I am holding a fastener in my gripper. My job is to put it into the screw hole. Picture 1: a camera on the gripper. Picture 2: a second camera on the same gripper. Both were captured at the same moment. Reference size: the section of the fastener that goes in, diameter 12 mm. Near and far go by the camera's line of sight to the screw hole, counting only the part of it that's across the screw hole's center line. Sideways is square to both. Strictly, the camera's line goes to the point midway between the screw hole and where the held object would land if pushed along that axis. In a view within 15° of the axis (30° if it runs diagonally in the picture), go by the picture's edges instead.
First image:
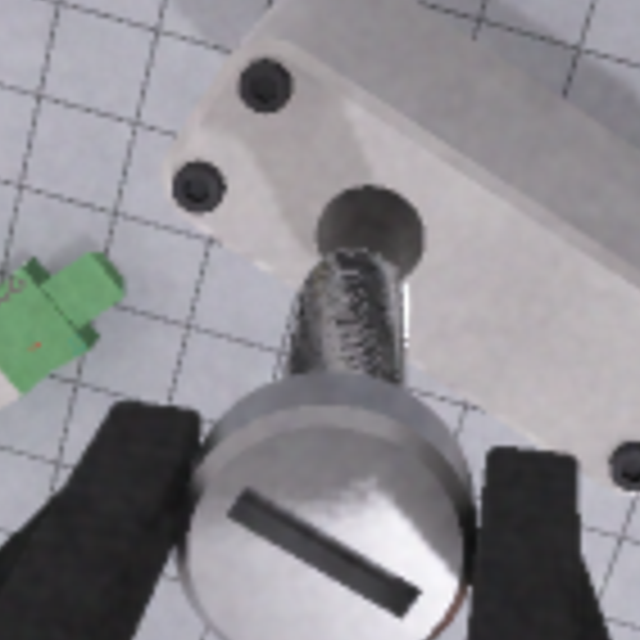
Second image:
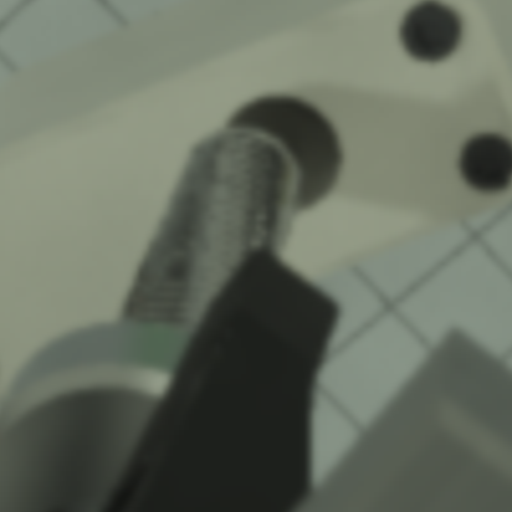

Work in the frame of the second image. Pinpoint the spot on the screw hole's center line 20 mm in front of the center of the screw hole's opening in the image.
(249, 213)
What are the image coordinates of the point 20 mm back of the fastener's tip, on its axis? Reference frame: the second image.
(209, 269)
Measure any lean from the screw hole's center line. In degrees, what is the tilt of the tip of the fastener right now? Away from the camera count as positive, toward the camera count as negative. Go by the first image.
+5°
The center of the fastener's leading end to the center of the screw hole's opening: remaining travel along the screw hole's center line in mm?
13.6 mm
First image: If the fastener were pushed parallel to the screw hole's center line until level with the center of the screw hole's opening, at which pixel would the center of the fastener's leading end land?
(368, 254)
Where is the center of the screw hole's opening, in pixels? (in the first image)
(370, 237)
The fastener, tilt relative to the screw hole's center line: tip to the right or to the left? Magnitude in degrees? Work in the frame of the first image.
4° left
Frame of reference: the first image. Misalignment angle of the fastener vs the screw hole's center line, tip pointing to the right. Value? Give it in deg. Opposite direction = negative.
-4
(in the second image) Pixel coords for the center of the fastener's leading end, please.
(243, 180)
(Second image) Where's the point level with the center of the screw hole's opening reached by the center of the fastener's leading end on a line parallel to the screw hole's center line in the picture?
(264, 141)
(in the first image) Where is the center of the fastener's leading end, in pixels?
(353, 297)
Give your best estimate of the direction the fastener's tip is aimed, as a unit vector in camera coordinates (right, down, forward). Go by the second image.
[0.04, -0.46, 0.89]
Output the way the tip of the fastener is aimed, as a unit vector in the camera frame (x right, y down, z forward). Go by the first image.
[-0.02, -0.23, 0.97]
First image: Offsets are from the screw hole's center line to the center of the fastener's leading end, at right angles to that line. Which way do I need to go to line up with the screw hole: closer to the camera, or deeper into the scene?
Closer to the camera.
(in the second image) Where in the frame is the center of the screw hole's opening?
(280, 154)
